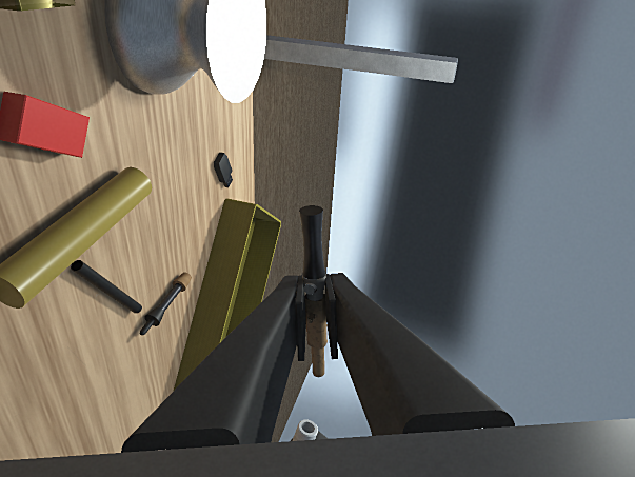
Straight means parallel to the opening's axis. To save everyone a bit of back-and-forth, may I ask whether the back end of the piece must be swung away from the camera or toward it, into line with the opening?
Away
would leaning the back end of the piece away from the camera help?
yes
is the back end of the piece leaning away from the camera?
no
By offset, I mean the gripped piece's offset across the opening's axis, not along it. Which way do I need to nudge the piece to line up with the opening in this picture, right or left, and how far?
Right, 4 mm
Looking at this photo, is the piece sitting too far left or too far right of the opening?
It's sitting too far left.
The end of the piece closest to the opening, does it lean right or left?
It leans right.
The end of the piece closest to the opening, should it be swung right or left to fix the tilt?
It should be swung left.
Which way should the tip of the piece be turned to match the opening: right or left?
Left
